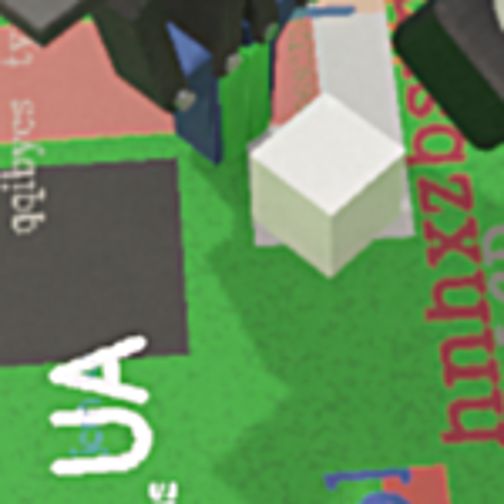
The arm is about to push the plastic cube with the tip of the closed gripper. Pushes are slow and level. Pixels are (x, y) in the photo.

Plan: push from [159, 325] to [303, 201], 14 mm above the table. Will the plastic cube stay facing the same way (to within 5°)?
Yes.
